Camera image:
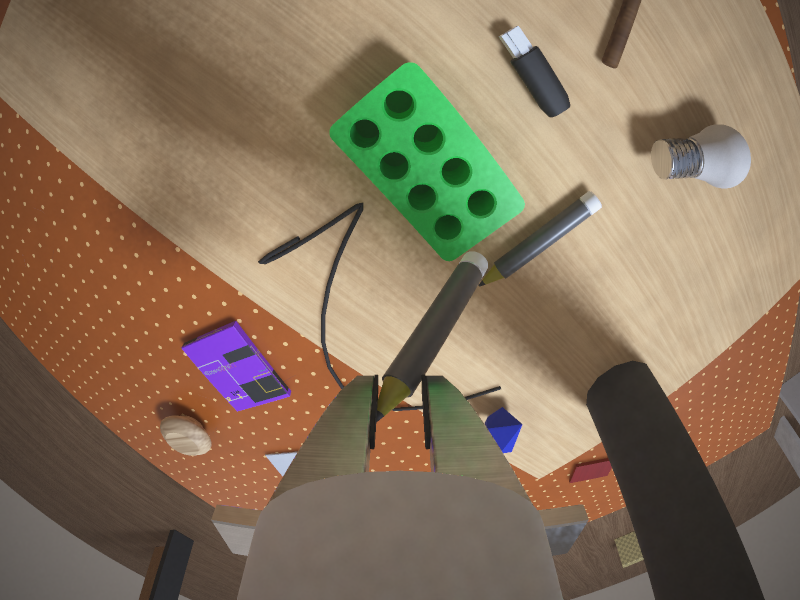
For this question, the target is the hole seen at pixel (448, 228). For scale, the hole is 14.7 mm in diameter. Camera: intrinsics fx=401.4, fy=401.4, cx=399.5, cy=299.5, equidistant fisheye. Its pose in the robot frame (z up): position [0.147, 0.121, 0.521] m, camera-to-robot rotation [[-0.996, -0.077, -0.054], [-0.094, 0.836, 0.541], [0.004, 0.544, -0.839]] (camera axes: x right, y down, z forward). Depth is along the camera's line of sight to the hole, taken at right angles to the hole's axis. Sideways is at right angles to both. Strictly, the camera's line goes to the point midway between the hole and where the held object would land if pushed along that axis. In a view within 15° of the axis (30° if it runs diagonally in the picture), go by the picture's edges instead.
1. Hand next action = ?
Tilt the grasped part's back end 32.5° to the right and 2.7° toward the viewer, pivoting on its leading end. Shift the grasped part 8.5 mm to the left and 9.5 mm toward the viewer. Then slide it straight in.

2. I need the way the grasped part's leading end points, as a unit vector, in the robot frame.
[-0.47, -0.27, -0.84]

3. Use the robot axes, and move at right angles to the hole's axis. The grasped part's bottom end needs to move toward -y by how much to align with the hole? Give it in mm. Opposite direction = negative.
4.9

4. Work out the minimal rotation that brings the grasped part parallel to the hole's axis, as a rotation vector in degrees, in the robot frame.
[16, -28, 0]

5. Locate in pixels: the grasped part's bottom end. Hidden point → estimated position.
[476, 261]

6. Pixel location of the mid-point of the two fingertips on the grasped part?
[399, 380]

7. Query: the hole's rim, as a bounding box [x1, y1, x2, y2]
[434, 215, 461, 240]

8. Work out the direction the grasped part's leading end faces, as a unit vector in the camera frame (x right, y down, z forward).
[0.49, -0.65, 0.59]

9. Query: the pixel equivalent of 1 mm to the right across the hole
1.8

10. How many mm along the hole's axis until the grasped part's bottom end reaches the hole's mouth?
27.2 mm

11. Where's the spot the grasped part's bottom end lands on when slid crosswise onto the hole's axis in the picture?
[454, 250]

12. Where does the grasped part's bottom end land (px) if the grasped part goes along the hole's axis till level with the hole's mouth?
[467, 238]

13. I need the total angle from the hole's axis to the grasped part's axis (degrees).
32.6
